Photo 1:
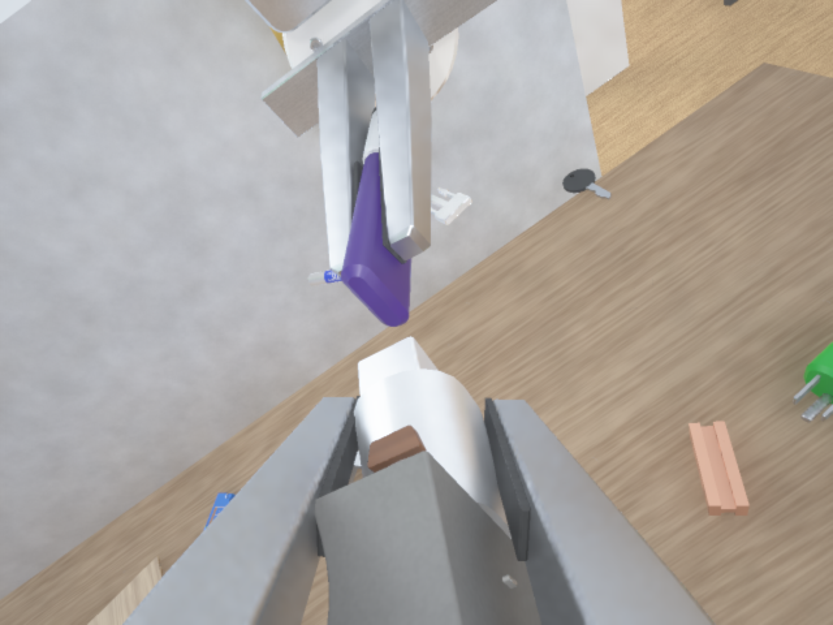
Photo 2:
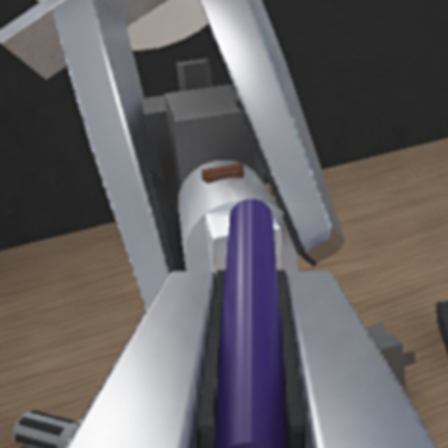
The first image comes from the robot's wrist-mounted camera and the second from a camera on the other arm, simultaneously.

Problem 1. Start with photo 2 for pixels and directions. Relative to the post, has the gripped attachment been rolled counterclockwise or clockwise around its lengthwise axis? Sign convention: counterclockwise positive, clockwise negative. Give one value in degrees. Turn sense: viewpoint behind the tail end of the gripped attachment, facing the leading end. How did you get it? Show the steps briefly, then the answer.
Across its leading end, its midline runs from [218, 298] to [285, 285]
Matched to the post, that would run from [218, 295] to [285, 288]
So it's rolled about 5° clockwise
Final answer: -5
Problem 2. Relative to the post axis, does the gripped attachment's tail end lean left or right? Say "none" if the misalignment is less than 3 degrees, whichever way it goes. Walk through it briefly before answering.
Leading end at [252, 291]
50 mm back along its center line: [213, 185]
If it were straight, that would be at [251, 182]
The difference has a component of 38.4 px left
At about 3.88 px/mm, that's 38.4 / 3.88 = 9.9 mm
Its tail end leans asin(9.9 / 50) = 11° that way, so its leading end points right
Final answer: Left
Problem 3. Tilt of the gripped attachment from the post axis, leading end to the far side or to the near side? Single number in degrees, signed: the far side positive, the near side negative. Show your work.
Leading end at [252, 291]
50 mm back along its center line: [213, 185]
If it were straight, that would be at [251, 182]
The difference has a component of 1.5 px to the far side
At about 3.52 px/mm, that's 1.5 / 3.52 = 0.4 mm
Its tail end leans asin(0.4 / 50) = 0° that way
Final answer: 0
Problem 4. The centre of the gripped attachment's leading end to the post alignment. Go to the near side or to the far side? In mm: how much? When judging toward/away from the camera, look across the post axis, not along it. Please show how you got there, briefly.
Photo 2: leading end at [252, 291], post at [251, 248]
Photo 1: leading end at [413, 384], post at [375, 303]
Let g be the gap along the axis, d the offset away from photo 2's camera, and s the offset to the right in photo 2
s ≈ 0.2 mm
In photo 2 it looks -8.2 mm out along the axis: 0.5 g - 0.86 d = -8.2
In photo 1 it looks 16.6 mm out along the axis: 0.69 g + 0.55 d + 0.47 s = 16.6
Solving: g = 11.2 mm, d = 16.0 mm
Final answer: 16.0 mm to the near side
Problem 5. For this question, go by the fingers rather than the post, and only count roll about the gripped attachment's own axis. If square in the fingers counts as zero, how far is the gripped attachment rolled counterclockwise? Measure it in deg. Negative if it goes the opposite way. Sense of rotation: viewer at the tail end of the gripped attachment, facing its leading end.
28
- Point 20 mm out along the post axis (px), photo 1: [366, 377]
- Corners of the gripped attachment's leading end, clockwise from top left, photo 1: [355, 362], [411, 334], [464, 404], [415, 427]
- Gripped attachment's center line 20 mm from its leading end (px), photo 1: [429, 464]
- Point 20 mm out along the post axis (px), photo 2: [251, 196]
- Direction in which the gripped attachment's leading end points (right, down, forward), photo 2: [0.20, 0.35, -0.92]
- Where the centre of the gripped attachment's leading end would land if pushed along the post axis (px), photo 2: [252, 328]
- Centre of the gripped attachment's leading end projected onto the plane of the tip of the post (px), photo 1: [414, 345]
